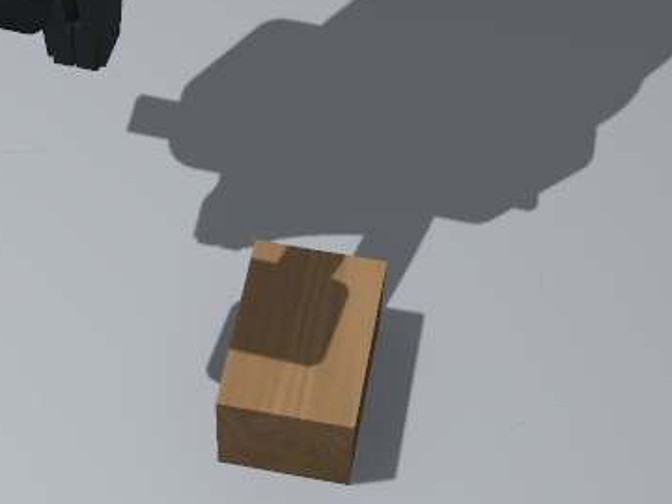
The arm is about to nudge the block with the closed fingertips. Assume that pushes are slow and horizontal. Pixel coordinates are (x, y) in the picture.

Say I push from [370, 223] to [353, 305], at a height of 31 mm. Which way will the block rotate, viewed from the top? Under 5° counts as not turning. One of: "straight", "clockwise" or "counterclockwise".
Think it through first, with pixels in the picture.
In the picture, it goes mostly down.
The center of mass is at [301, 362]. Projected to the push's height, it's at [302, 346].
The push's line passes right of the center of mass.
Pushing down, right of the center of mass, turns it clockwise.
Answer: clockwise
